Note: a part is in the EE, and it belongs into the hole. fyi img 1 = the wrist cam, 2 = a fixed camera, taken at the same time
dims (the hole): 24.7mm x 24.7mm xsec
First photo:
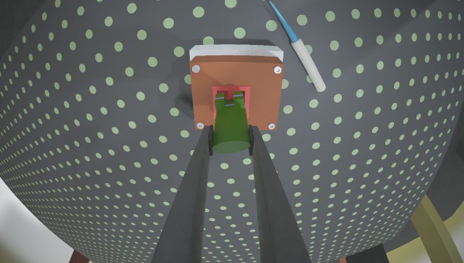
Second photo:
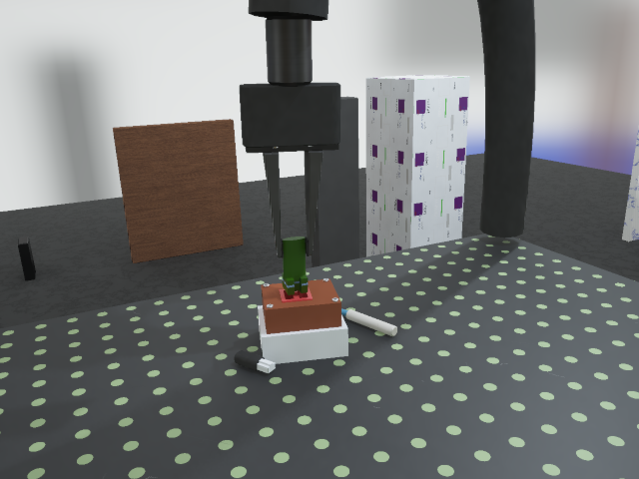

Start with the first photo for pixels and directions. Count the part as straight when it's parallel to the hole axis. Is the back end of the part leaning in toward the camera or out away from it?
away
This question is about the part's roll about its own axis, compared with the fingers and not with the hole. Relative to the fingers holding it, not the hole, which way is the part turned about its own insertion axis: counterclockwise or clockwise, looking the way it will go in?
Counterclockwise
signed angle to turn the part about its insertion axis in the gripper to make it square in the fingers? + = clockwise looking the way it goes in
+9°
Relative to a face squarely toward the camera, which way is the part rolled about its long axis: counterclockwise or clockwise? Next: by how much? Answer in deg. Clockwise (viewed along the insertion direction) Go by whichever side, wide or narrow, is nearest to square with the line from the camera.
9° counterclockwise
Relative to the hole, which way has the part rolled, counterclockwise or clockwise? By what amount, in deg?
9° counterclockwise
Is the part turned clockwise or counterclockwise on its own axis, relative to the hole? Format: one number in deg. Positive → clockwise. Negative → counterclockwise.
-9
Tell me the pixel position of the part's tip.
(230, 103)
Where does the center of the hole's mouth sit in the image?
(231, 103)
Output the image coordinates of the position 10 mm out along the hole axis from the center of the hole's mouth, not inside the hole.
(230, 108)
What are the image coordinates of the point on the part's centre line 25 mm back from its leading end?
(230, 118)
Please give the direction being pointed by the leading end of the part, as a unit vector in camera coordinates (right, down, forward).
[0.00, -0.59, 0.81]
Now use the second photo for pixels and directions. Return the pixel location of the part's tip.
(295, 289)
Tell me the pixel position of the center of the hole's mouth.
(295, 294)
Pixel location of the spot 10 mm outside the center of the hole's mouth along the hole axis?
(295, 285)
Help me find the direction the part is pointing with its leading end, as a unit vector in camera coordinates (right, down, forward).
[0.01, 0.94, 0.35]
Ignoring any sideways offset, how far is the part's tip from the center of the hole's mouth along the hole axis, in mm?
4 mm
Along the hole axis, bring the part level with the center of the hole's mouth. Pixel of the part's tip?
(295, 293)
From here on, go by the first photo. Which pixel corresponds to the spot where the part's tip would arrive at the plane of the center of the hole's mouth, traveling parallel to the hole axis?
(231, 101)
